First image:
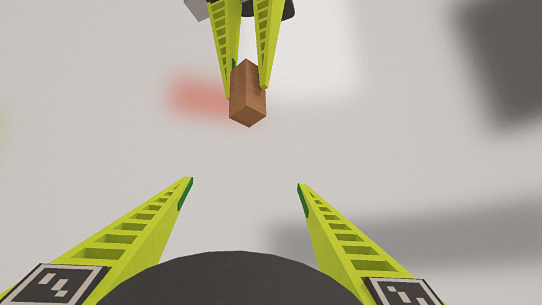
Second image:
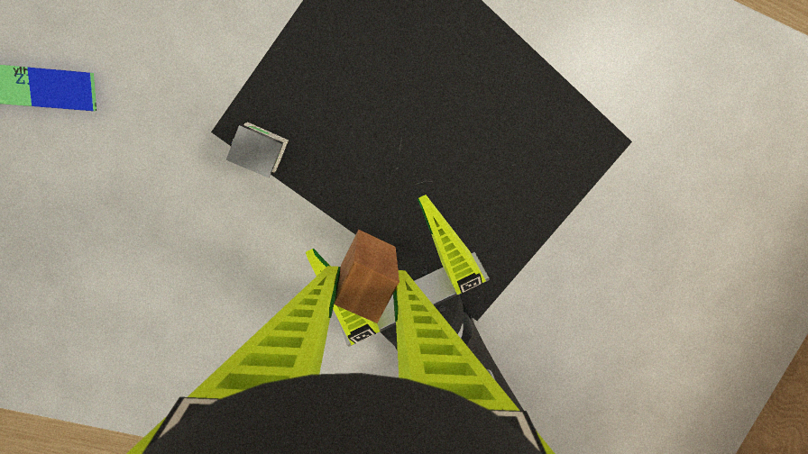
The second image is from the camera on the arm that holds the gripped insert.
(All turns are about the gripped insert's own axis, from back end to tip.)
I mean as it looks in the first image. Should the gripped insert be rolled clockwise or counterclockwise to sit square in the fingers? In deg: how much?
Clockwise, 22°
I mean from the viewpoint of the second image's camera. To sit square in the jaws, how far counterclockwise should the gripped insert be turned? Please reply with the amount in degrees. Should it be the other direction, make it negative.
+22
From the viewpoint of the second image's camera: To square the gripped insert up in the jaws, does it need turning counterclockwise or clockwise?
Counterclockwise
